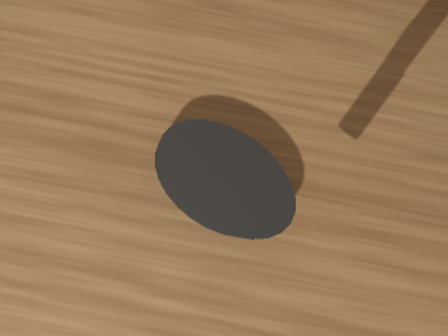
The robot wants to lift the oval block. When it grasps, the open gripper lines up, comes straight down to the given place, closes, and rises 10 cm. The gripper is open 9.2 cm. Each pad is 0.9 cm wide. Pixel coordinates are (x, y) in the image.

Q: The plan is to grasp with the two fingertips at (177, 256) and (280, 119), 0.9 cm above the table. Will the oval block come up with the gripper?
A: Yes
